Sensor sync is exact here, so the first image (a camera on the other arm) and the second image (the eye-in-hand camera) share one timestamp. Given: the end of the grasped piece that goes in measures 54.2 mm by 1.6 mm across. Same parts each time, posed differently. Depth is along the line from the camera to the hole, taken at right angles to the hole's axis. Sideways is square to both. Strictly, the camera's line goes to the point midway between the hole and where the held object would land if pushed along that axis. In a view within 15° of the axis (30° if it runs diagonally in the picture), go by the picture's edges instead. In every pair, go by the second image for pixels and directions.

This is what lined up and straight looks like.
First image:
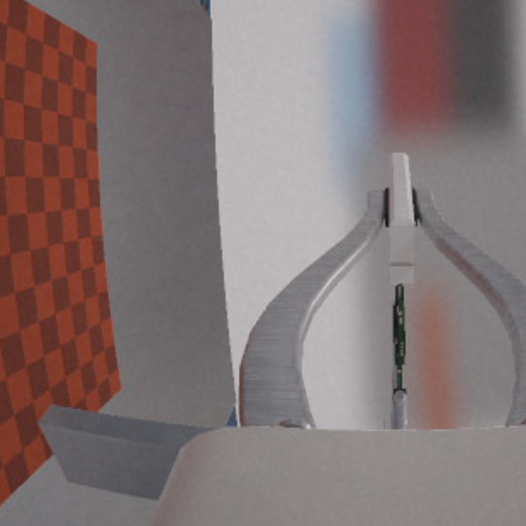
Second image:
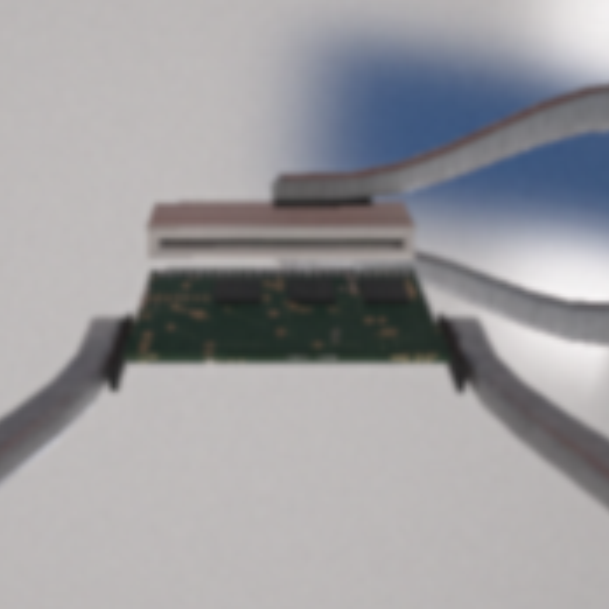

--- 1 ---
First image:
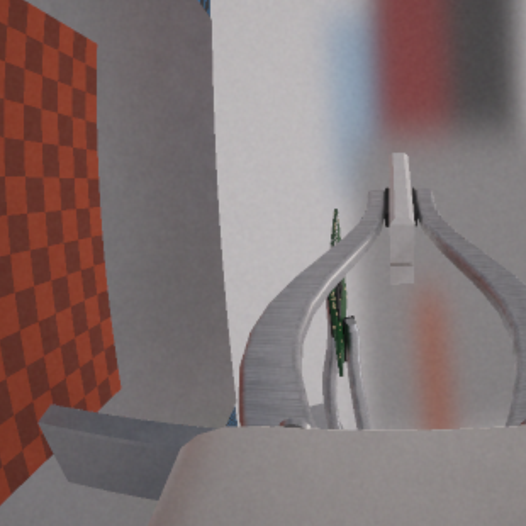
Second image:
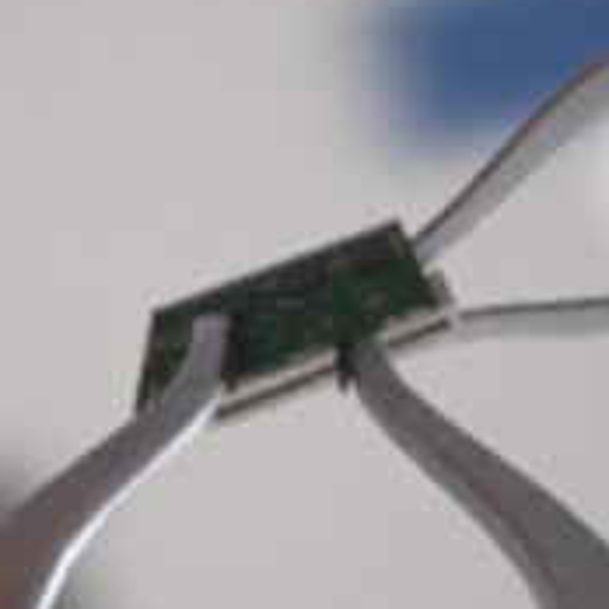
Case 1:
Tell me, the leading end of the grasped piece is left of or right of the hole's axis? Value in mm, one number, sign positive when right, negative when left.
-9
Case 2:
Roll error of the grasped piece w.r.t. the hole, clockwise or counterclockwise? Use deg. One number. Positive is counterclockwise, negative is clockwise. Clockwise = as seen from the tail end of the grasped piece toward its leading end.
-2.4
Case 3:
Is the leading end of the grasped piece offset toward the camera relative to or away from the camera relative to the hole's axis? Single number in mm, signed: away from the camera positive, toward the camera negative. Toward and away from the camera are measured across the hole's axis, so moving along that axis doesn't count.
-24
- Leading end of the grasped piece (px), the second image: (274,267)
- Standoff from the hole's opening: 1 mm

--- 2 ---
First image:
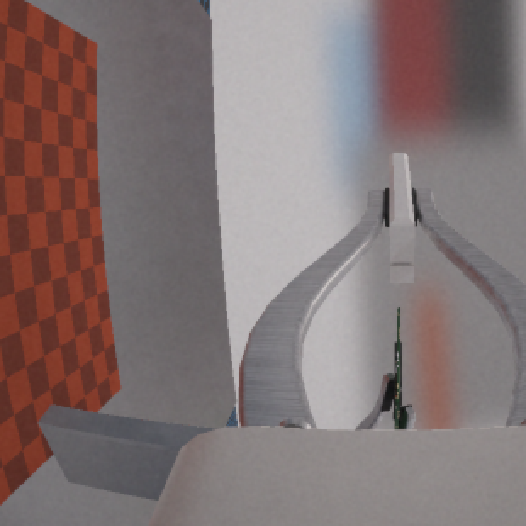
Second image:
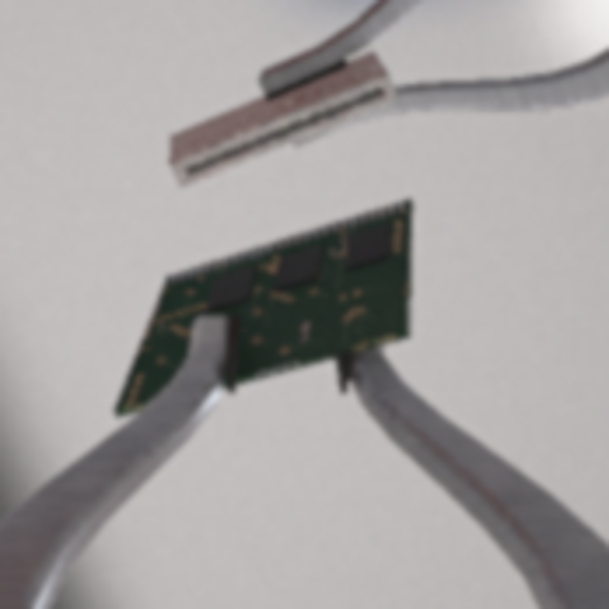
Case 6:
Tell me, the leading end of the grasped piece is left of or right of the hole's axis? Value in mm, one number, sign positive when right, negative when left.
-5
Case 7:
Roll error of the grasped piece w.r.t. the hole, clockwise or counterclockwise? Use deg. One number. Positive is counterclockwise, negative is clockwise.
0.9
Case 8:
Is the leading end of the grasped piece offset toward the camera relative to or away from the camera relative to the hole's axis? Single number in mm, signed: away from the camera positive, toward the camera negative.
1
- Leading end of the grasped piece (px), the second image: (286,240)
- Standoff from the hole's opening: 61 mm

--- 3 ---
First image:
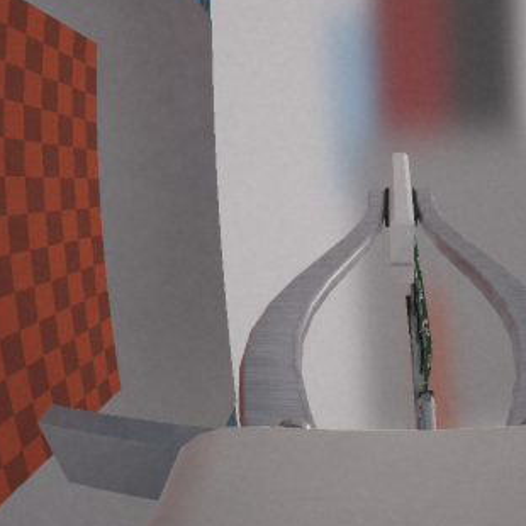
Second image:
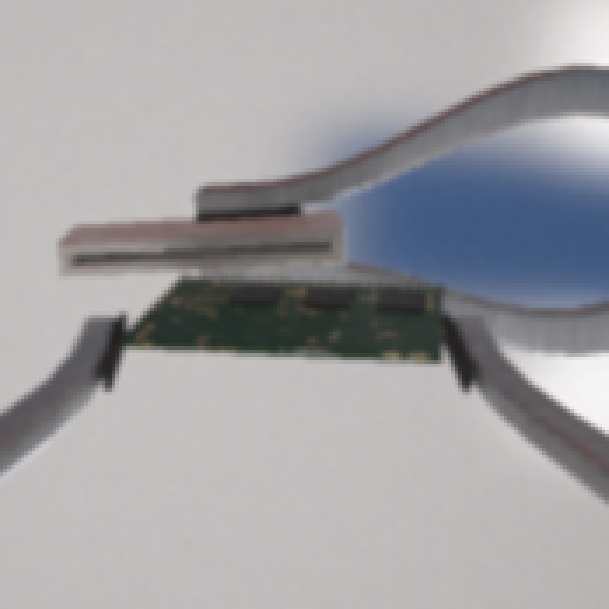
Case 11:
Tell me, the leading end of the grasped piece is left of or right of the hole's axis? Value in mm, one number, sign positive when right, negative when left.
23
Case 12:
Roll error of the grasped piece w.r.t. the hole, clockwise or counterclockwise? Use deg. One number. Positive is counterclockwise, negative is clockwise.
-3.1
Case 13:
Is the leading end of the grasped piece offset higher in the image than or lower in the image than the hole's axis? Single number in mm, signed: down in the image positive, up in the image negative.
5
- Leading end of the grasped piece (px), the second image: (311,283)
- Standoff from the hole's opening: 4 mm

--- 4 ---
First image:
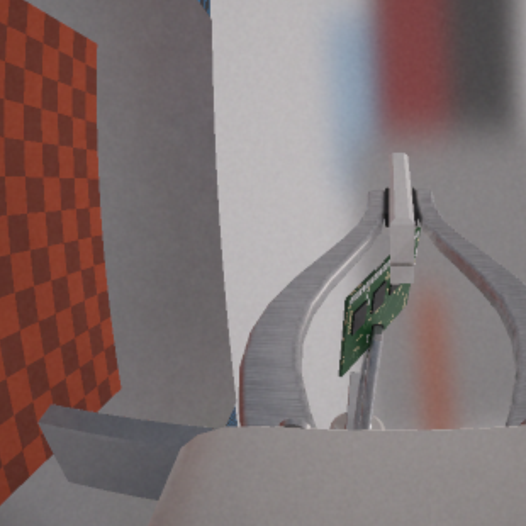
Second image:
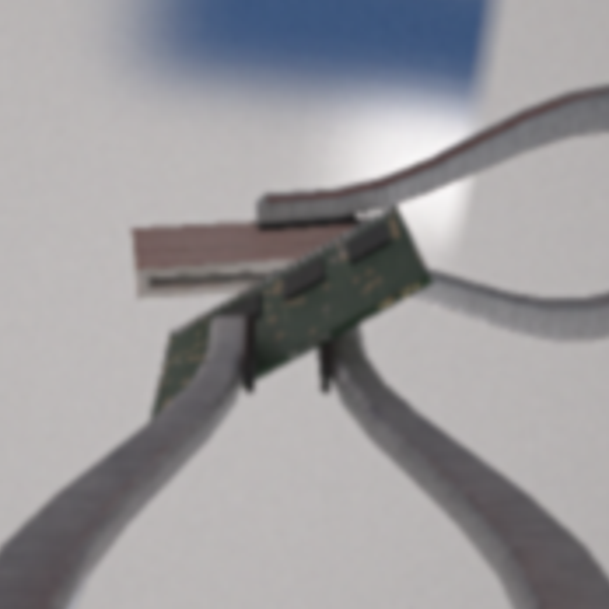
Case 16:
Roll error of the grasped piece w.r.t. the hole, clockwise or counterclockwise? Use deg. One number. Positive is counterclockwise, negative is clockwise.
30.8
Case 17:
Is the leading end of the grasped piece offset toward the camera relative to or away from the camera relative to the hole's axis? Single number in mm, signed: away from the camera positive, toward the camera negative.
-5
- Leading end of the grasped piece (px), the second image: (283,271)
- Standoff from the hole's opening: 9 mm

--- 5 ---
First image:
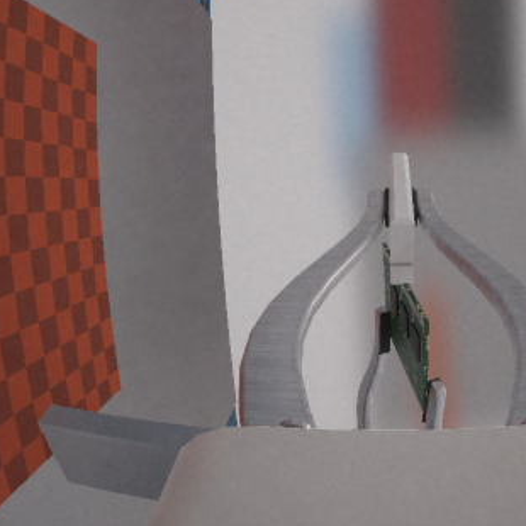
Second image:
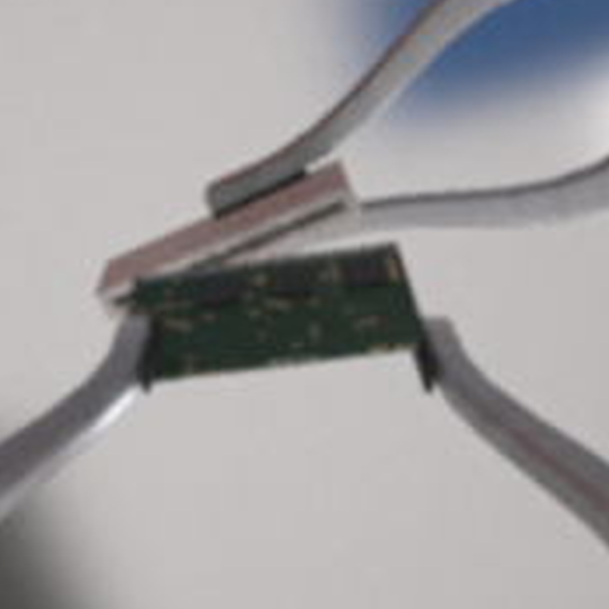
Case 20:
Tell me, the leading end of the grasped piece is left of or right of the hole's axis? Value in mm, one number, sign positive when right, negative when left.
8
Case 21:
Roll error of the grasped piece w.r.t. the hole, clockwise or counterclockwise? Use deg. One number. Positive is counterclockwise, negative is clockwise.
-15.9
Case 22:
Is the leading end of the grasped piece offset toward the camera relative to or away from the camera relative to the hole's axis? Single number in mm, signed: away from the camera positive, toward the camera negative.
-3
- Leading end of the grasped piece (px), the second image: (265,262)
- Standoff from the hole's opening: 12 mm
